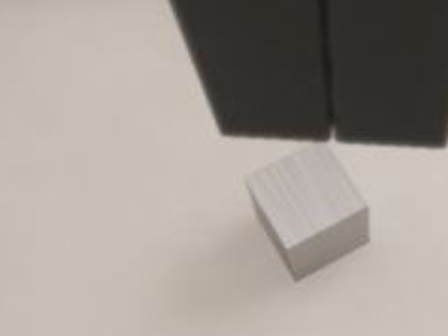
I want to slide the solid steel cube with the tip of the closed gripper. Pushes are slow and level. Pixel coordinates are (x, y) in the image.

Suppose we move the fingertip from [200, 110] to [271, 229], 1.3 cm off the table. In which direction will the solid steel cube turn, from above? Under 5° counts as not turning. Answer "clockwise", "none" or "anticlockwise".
anticlockwise
